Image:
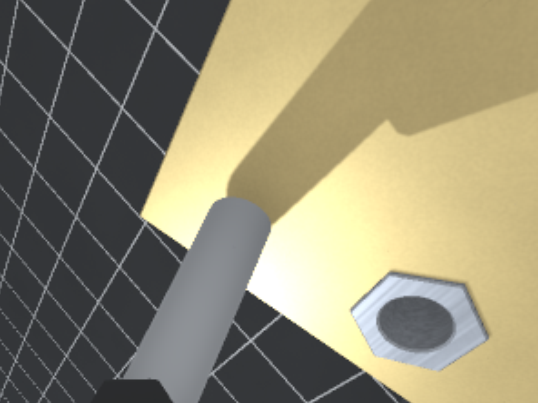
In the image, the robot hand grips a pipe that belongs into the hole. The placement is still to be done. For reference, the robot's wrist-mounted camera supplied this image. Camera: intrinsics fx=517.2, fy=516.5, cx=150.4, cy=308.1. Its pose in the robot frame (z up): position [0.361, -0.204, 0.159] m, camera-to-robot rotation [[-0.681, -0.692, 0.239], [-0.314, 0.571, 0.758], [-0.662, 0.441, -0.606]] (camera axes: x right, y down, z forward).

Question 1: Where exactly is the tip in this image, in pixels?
[239, 221]
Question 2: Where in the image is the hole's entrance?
[414, 325]
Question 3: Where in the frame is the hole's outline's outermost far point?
[398, 346]
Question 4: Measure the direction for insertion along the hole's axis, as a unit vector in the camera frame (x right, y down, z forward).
[0.49, -0.58, 0.64]
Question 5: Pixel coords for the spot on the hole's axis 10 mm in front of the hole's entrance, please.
[406, 355]
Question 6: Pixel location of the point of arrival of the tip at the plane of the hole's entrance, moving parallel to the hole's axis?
[245, 214]
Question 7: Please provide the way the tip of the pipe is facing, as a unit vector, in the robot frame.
[0.37, -0.25, -0.89]
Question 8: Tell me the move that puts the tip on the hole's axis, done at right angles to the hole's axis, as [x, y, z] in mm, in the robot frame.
[-41.9, -0.5, -9.6]
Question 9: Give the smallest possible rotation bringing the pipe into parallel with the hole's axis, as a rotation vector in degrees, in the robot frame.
[14, 10, 3]
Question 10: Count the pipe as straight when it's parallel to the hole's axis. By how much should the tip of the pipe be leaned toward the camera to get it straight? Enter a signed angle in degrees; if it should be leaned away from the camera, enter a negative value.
-17°
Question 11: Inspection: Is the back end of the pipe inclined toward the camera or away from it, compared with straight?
The back end is inclined 17° away from the camera.
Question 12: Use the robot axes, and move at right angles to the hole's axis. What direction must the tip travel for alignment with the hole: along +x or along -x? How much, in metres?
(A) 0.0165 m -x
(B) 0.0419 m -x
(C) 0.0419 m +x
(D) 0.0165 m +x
B
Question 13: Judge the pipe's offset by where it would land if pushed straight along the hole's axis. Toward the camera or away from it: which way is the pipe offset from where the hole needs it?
Toward
